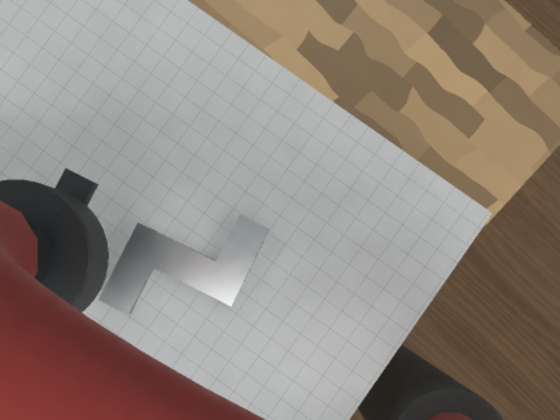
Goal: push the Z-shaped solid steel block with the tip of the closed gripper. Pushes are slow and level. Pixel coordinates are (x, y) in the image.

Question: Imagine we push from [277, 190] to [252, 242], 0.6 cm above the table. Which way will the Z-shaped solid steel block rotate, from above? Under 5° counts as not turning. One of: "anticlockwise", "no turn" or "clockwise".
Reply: clockwise
